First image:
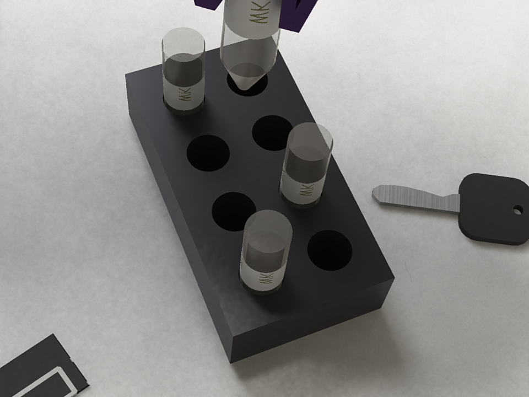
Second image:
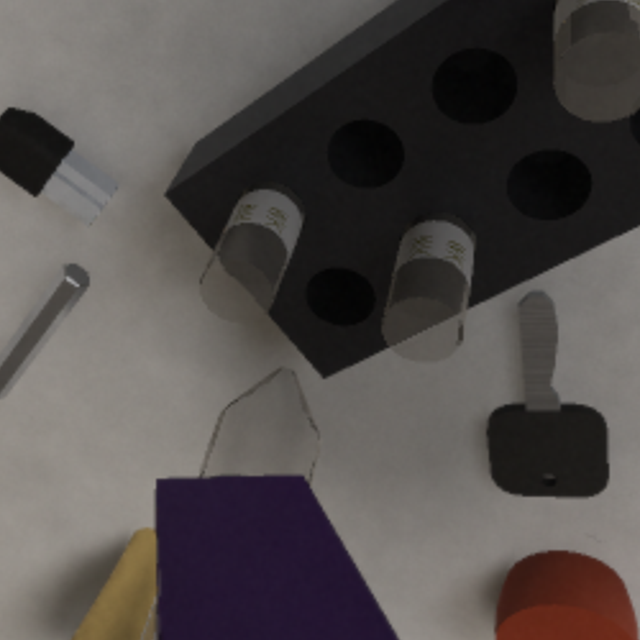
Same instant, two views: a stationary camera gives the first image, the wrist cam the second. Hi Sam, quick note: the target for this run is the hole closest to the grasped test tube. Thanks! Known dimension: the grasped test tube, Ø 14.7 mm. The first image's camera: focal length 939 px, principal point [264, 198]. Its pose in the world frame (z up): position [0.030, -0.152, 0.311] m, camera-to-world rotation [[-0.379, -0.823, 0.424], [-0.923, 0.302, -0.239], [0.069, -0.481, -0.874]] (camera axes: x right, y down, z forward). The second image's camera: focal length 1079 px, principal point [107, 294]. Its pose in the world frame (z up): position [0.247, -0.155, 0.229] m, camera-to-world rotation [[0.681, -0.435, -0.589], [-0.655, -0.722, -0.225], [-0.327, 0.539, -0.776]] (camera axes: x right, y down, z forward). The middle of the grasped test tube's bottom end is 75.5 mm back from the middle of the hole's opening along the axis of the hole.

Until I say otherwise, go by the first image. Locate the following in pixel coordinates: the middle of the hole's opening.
[234, 211]

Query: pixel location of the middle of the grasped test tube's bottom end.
[243, 84]

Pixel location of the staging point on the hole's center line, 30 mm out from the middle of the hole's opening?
[237, 166]

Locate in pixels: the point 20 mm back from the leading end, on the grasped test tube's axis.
[250, 37]

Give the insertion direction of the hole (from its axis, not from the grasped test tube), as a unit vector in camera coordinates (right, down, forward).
[-0.07, 0.48, 0.87]

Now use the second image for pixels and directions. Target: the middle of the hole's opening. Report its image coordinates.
[365, 154]

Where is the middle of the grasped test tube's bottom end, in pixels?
[285, 377]

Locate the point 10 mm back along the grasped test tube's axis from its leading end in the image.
[272, 421]

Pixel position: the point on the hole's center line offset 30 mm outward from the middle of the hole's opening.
[341, 227]

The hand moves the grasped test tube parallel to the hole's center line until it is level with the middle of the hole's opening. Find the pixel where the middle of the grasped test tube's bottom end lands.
[359, 154]

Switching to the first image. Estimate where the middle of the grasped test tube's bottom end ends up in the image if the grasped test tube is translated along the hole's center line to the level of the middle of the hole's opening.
[232, 214]
